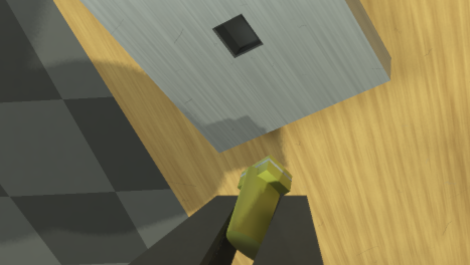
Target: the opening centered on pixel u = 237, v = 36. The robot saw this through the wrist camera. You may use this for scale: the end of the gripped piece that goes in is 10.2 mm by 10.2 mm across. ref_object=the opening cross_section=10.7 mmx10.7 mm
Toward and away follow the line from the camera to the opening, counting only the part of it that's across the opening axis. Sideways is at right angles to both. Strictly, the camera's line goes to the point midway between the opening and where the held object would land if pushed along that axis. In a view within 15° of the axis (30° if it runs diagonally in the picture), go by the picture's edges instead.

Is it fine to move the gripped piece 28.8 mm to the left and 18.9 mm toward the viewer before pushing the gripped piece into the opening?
Not yet. Tilt the gripped piece's back end 6 deg to the left and 6 deg away from the viewer, pivoting on its leading end. Turn it 5 deg clockwise, as seen from its back end. Then make that move, and push it straight in.

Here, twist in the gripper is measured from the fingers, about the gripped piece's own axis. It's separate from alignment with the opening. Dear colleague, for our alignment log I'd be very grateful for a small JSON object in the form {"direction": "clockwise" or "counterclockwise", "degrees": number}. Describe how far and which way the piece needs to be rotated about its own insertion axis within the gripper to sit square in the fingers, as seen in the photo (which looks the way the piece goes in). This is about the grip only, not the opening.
{"direction": "clockwise", "degrees": 31}

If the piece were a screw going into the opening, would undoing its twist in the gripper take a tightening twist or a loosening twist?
It would take a tightening twist of 31 degrees.

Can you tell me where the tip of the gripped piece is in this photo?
(268, 168)

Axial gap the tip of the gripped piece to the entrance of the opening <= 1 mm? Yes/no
No

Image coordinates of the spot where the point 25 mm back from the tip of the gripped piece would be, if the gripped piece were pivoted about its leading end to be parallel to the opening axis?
(239, 238)

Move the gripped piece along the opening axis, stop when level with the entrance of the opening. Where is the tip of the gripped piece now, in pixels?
(290, 117)
